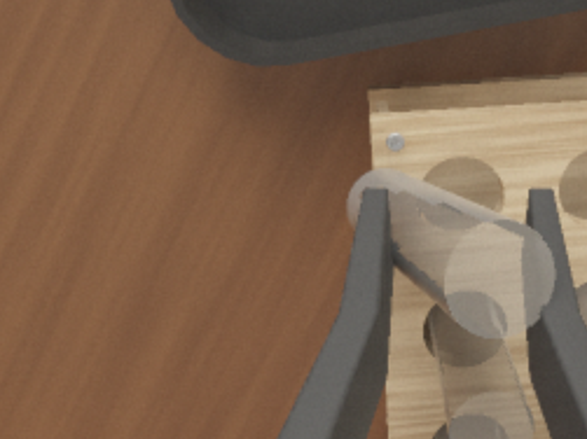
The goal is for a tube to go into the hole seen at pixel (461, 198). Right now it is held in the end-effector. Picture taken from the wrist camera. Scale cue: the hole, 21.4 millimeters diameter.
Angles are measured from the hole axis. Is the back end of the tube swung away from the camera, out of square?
No
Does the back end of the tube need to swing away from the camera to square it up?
Yes
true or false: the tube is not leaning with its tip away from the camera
false
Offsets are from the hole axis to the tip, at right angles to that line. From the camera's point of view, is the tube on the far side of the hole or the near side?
The near side
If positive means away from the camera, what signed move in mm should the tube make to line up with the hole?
+5 mm
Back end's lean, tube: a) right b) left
a
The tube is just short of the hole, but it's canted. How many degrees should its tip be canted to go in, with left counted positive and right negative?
-14°
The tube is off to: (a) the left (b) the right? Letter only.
a
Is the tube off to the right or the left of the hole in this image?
The left
